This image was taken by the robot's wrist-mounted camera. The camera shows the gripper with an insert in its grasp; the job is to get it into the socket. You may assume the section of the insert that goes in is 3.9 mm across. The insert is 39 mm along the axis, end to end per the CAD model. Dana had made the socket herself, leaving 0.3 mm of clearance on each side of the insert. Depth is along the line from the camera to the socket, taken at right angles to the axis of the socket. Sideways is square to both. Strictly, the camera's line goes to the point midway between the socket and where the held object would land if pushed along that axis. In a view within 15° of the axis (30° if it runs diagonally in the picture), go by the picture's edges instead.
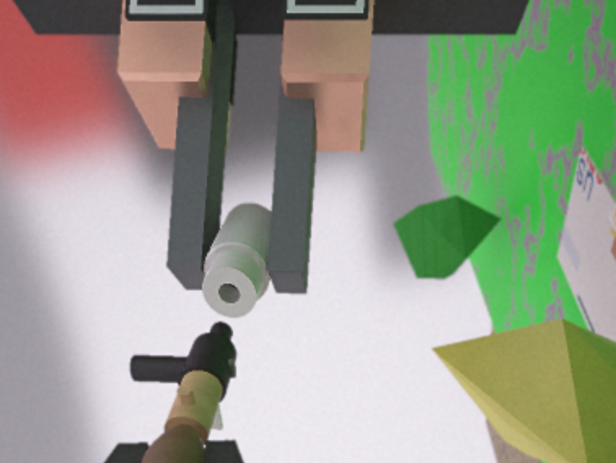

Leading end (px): x=222, y=330
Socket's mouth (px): x=229, y=293
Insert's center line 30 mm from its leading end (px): x=178, y=455
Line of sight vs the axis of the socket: 32.2°
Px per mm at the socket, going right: 5.1
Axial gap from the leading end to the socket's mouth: 18 mm
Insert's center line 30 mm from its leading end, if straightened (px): x=174, y=458
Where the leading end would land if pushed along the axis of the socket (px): x=241, y=278
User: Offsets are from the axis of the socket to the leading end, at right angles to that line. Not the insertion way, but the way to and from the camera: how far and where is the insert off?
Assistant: 4 mm too close to the camera
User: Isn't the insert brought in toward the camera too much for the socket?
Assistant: Yes
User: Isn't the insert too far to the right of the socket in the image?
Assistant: Yes
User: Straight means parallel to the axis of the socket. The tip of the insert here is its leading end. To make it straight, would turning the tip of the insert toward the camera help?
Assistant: Yes
